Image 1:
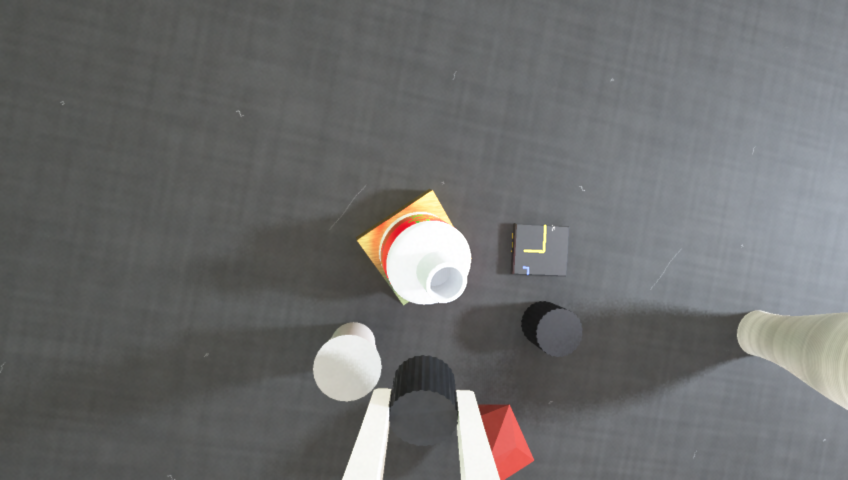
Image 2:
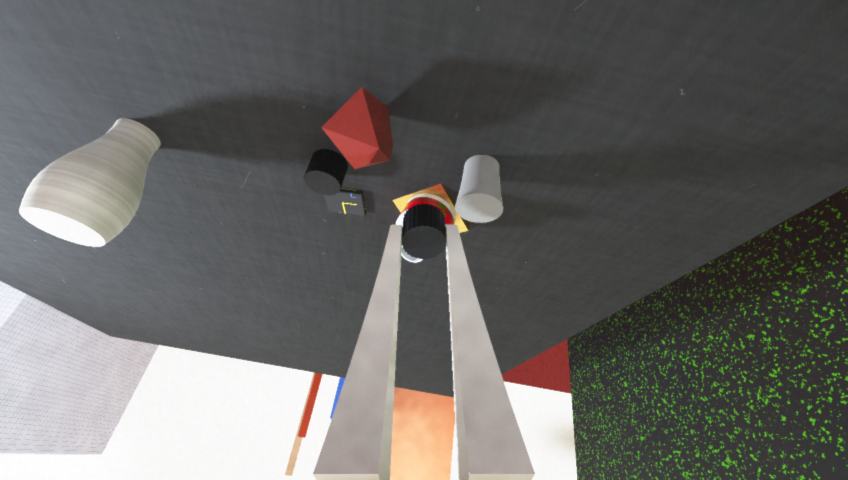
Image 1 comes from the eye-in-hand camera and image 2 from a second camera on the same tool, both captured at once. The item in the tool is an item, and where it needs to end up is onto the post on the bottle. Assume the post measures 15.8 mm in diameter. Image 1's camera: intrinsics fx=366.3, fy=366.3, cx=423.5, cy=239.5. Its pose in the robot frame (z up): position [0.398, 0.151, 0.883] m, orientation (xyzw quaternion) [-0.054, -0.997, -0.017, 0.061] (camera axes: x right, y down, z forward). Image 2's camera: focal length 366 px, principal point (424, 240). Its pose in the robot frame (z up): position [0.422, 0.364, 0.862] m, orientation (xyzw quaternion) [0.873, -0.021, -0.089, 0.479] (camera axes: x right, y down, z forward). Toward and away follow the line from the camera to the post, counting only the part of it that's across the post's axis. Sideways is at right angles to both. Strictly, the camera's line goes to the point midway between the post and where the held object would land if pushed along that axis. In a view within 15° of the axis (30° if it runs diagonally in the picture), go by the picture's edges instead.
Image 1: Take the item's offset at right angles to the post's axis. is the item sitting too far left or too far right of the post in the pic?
too far left

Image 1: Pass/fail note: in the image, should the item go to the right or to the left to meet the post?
To the right

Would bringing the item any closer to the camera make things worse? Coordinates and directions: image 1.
No

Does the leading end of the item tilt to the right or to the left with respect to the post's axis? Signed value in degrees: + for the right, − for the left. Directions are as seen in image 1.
16
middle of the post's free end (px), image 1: (446, 283)
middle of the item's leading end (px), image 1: (424, 381)
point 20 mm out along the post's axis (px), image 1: (468, 308)
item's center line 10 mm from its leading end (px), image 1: (423, 401)
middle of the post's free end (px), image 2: (411, 253)
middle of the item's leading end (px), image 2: (423, 220)
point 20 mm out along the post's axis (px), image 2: (400, 276)
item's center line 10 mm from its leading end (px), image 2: (423, 232)
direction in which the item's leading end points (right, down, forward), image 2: [0.00, -0.66, 0.75]
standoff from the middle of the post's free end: 7.5 mm
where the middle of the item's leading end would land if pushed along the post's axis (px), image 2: (428, 212)
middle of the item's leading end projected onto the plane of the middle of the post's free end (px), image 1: (418, 368)

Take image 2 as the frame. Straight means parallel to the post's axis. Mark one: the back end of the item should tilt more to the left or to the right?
left
